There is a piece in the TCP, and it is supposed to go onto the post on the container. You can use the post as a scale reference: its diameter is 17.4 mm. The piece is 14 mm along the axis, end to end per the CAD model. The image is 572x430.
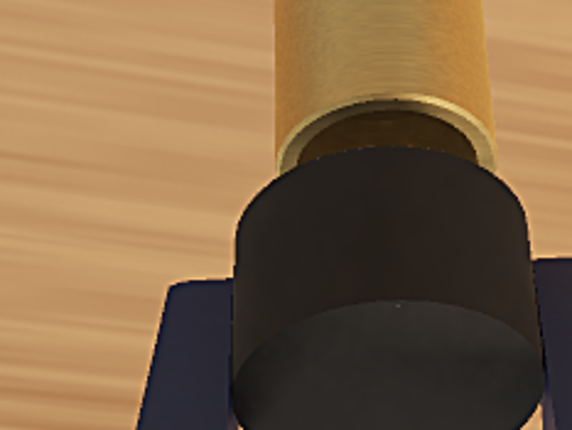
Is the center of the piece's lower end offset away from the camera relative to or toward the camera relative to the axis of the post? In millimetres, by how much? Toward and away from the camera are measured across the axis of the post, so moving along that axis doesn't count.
Away, 0.3 mm
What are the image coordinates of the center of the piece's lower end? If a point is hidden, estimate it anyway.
(382, 238)
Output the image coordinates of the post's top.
(387, 170)
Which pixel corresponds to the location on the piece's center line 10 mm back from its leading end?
(387, 348)
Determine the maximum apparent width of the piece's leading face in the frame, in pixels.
293 px
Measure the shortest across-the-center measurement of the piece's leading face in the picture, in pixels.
180 px
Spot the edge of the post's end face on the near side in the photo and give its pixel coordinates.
(383, 96)
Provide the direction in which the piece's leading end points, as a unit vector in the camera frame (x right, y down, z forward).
[-0.10, -0.70, 0.71]
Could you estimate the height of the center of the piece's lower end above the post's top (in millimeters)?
6.4 mm
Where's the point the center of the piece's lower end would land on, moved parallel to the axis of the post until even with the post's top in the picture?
(379, 173)
